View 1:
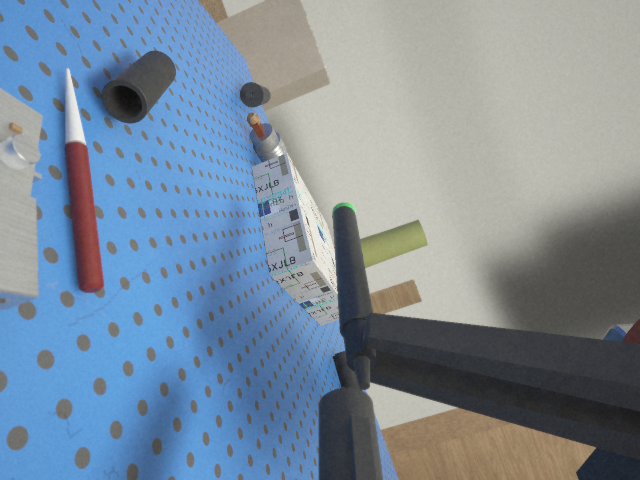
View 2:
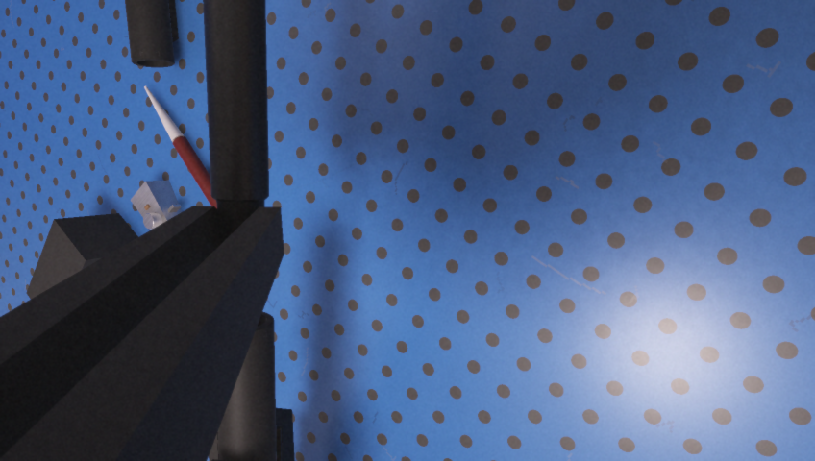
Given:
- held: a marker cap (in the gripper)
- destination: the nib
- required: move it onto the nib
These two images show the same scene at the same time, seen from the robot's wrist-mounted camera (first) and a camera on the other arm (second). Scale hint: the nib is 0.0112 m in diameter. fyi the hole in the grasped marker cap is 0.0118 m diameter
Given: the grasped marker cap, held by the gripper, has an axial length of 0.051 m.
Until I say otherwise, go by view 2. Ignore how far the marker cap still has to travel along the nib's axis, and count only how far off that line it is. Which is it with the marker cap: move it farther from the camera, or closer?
Move it closer to the camera, 7 mm.
